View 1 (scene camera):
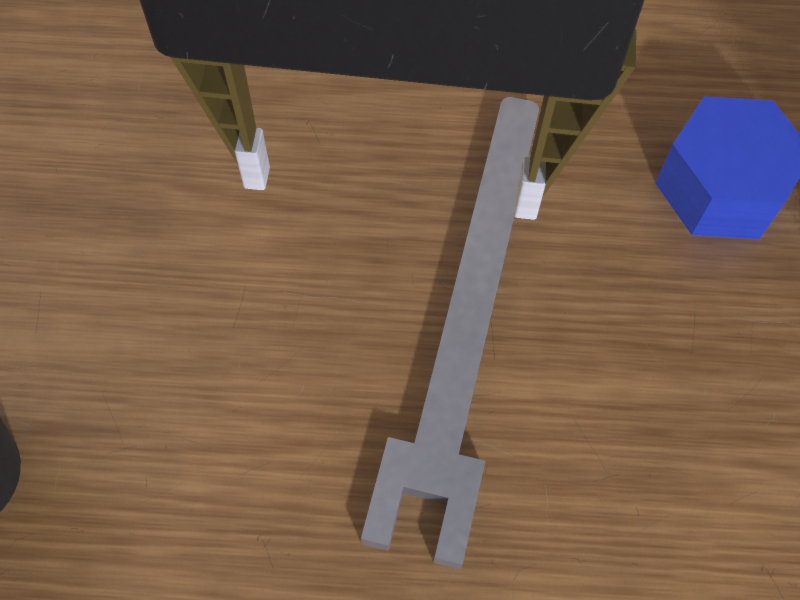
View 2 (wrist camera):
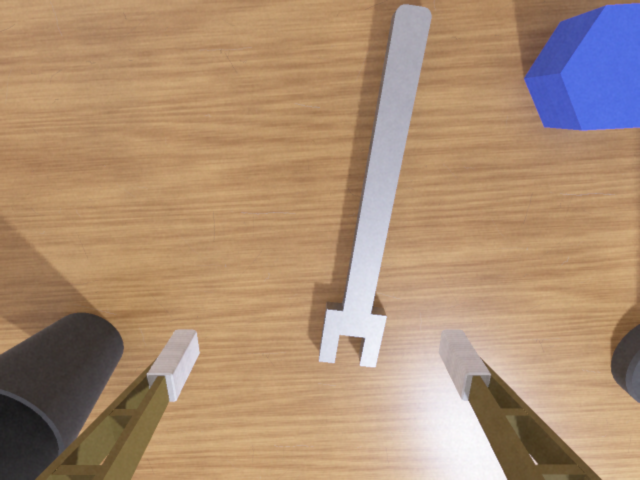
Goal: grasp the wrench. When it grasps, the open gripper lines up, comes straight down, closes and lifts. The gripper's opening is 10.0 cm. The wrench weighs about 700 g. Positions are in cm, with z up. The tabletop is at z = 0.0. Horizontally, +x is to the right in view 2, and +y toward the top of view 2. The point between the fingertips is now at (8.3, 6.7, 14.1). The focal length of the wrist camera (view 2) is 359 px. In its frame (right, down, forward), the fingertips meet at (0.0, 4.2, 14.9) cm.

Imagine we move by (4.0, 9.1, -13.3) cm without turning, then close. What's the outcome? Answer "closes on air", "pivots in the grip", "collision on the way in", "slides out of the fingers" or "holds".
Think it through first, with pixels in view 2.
Open fingertips: (304, 108) and (451, 108)
Their height above the table: 0.8 cm
Way in: clear.
The fingers overlap it by 0.5 cm from their tips.
Width at the pads: 2.2 cm
Once gripped, the pads press on it head-on.
Weight: about 700 g
Center of mass: (371, 229), 8.7 cm horizontally from the middle of where it's gripped
That's more twist than the pads can resist.
Answer: pivots in the grip
